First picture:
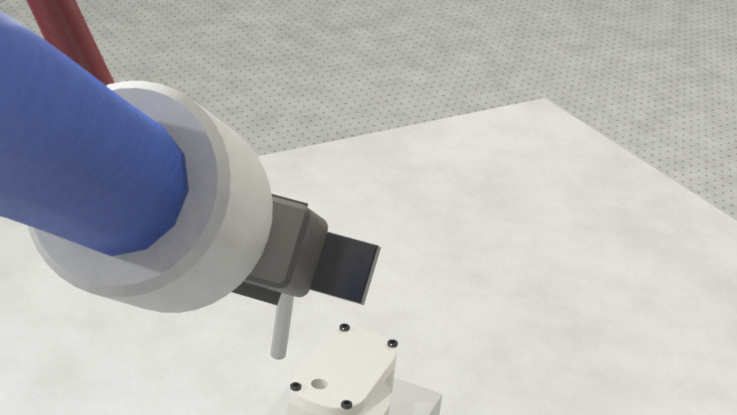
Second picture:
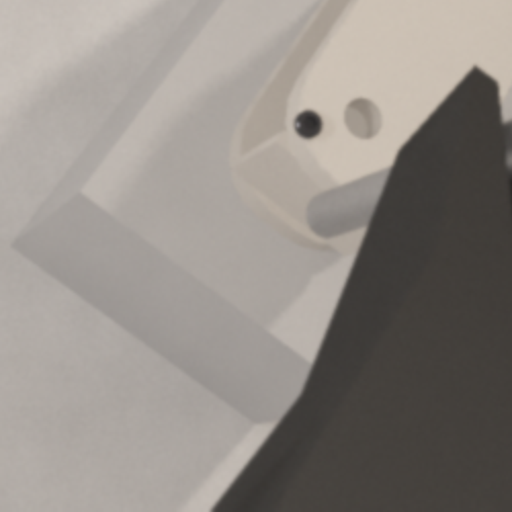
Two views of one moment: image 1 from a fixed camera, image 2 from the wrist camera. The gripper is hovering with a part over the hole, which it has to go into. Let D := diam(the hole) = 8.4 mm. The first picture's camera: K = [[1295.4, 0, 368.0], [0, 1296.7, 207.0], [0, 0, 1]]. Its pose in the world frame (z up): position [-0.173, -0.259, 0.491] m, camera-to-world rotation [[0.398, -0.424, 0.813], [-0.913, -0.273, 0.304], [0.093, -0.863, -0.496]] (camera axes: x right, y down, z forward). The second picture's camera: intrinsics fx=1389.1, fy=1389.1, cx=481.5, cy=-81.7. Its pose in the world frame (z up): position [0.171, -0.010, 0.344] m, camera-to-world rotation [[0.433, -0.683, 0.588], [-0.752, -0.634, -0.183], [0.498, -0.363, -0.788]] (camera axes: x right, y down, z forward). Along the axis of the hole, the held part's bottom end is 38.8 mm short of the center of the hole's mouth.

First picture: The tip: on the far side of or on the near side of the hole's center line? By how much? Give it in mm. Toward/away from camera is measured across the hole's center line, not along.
32.2 mm to the near side

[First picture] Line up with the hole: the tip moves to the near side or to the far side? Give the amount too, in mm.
32.2 mm to the far side

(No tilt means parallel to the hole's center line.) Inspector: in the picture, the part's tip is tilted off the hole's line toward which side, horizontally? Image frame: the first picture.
Left

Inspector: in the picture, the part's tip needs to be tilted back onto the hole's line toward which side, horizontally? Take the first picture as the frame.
Right
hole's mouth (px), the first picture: (319, 383)
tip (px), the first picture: (277, 355)
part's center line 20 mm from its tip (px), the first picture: (282, 320)
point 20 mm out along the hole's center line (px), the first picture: (322, 350)
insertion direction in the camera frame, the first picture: [-0.09, 0.86, 0.50]
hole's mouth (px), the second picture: (363, 118)
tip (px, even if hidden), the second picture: (324, 216)
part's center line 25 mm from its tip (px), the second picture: (401, 188)
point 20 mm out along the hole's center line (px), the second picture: (409, 91)
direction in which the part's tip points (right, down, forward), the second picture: [-0.54, 0.33, 0.78]
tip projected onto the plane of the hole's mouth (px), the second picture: (236, 257)
